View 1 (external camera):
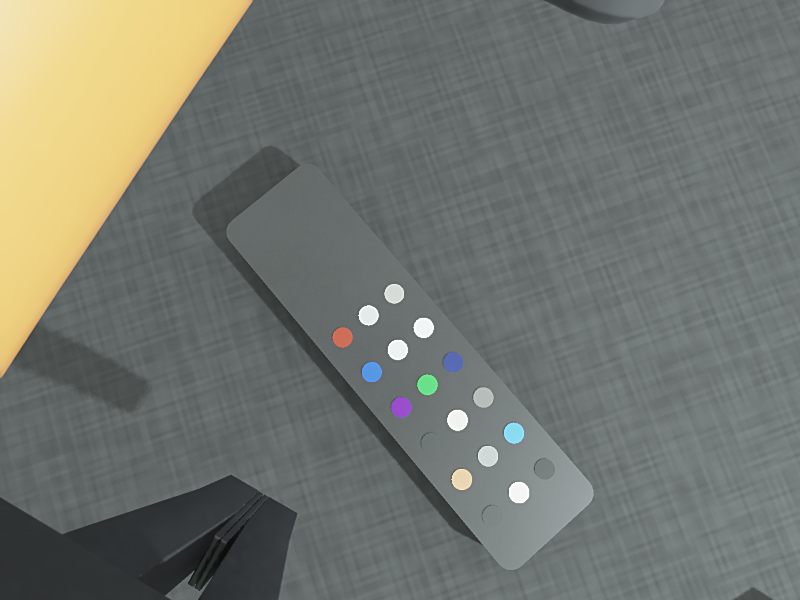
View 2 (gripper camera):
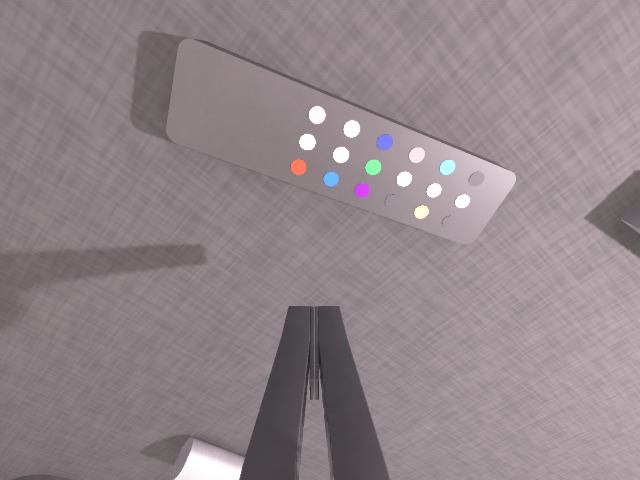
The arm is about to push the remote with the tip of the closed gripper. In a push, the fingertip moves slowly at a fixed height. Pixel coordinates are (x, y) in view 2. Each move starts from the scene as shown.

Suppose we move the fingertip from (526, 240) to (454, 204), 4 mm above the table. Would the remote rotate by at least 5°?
No

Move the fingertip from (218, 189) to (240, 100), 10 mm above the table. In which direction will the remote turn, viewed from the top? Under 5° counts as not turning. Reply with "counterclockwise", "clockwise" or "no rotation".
clockwise

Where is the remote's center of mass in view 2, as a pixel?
(347, 153)

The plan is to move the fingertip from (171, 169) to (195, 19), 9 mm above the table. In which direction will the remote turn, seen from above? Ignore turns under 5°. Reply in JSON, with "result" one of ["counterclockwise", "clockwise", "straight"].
{"result": "clockwise"}

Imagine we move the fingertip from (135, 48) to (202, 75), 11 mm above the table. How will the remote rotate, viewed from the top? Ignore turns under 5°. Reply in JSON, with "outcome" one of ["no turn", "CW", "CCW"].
{"outcome": "no turn"}

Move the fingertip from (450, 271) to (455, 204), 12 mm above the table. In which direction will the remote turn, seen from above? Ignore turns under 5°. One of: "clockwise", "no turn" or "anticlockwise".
anticlockwise

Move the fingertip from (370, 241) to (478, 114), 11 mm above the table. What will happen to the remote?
It slides, and turns counterclockwise by about 40° (seen from above).

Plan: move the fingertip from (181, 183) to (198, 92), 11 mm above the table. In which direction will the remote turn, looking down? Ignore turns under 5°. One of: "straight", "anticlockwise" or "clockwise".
clockwise

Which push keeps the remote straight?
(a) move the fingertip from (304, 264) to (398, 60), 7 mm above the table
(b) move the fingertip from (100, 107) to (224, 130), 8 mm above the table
(b)
